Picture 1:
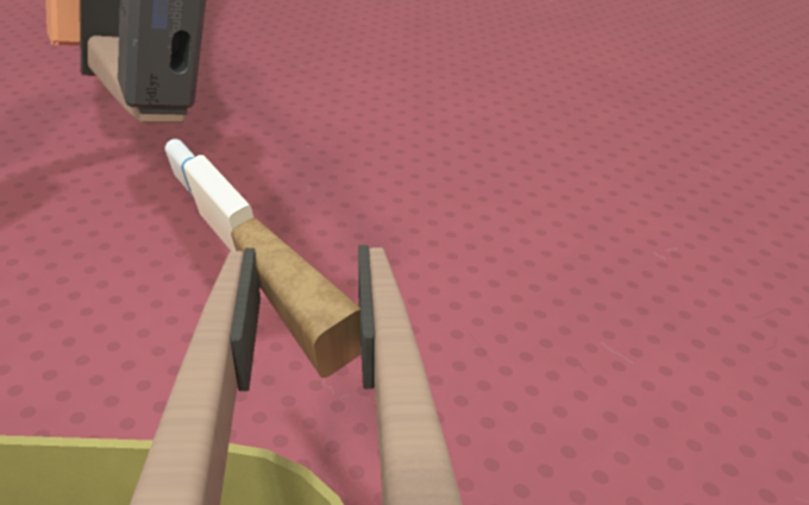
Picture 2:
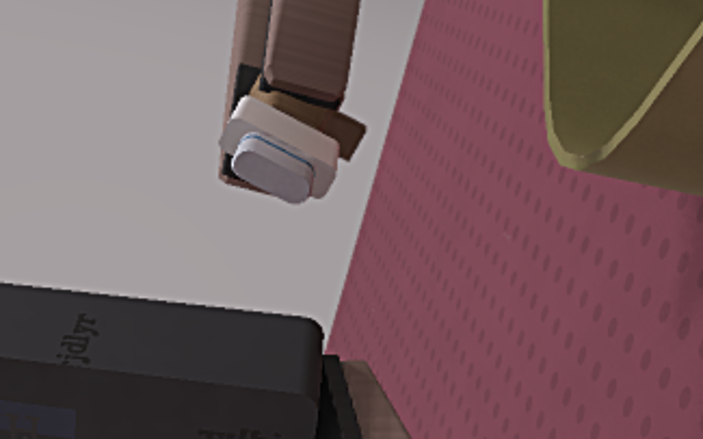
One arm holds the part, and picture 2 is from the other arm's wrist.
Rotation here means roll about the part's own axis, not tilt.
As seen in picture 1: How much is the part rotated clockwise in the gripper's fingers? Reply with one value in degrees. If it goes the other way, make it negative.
-4
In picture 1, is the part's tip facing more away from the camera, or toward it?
Away
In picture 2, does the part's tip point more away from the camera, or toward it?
Toward
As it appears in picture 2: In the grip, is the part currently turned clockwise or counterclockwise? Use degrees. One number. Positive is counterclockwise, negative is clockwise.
-4
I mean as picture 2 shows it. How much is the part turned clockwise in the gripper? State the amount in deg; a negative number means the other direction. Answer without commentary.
+4
